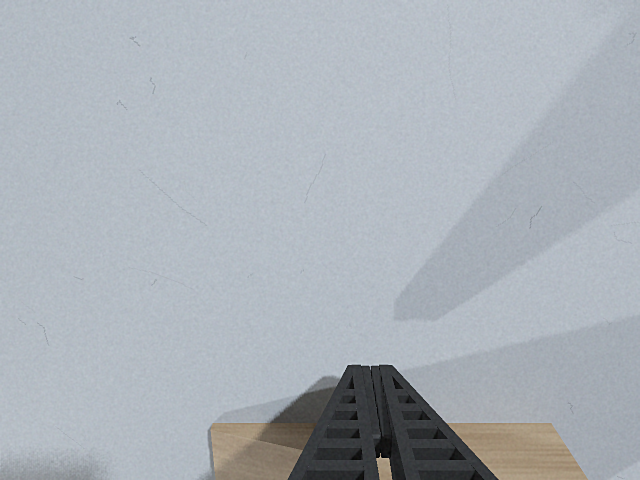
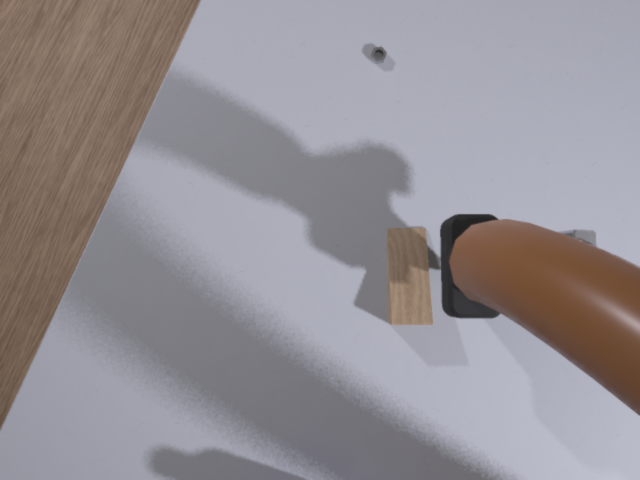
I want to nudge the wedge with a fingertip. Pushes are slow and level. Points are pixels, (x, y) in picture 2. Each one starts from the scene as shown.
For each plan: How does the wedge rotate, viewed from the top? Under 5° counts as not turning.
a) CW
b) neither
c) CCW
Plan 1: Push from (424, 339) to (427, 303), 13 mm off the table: c
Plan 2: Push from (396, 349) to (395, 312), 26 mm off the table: a
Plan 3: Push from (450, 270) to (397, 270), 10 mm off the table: c
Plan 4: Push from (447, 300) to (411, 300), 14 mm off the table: a
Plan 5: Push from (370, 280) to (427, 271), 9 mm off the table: a
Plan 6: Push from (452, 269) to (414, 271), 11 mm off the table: c
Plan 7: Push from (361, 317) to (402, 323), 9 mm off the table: c
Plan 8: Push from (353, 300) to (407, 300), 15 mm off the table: c
